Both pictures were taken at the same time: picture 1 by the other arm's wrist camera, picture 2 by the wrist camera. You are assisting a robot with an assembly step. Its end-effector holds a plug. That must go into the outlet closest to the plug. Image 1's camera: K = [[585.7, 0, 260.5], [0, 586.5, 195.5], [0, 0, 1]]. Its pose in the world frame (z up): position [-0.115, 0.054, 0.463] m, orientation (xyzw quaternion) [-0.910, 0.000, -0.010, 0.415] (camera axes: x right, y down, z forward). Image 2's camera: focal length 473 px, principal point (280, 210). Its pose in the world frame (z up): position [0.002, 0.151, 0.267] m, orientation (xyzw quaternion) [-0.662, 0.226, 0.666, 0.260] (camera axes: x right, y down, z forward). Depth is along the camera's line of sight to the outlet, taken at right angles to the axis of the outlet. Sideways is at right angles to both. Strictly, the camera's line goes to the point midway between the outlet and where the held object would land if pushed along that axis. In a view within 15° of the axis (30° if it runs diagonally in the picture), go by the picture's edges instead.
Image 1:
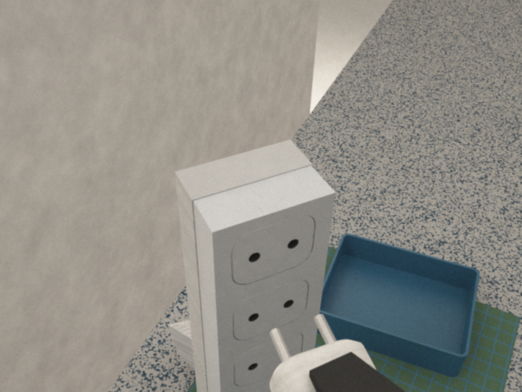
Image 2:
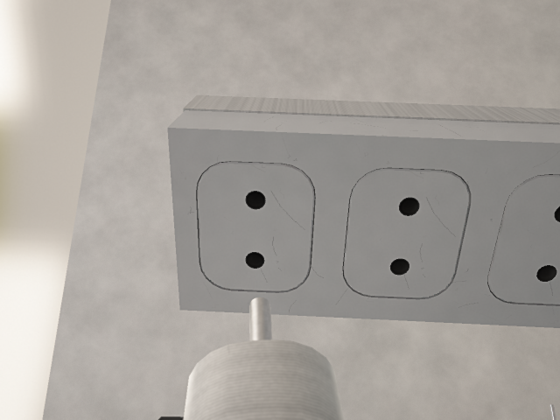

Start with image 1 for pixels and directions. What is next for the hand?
Tilt the plug's tail end 7 degrees to the right and 3 degrees toward the viewer, pivoting on its tip. Move the plug 0.91 cm to the right and 0.08 cm toward the viewer. Then guide it straight in.
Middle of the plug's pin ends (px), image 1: (296, 323)
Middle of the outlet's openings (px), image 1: (274, 250)
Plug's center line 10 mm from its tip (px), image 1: (306, 344)
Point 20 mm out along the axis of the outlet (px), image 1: (295, 282)
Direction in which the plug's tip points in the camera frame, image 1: [-0.35, -0.69, 0.63]
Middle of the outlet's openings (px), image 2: (255, 231)
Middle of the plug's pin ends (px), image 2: (260, 336)
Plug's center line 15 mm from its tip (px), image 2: (262, 393)
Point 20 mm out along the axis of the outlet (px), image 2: (248, 267)
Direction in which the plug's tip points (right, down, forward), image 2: [-0.06, -0.49, 0.87]
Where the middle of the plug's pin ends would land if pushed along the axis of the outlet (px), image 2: (270, 256)
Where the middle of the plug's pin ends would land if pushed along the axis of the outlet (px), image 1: (257, 263)
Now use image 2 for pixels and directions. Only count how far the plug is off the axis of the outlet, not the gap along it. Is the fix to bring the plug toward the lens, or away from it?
Toward the lens, 7.5 mm.
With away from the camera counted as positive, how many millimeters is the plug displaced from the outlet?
7.5 mm
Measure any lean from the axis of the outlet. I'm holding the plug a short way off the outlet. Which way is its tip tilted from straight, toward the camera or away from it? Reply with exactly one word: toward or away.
toward
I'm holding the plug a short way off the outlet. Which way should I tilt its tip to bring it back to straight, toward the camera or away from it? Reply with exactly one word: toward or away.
away
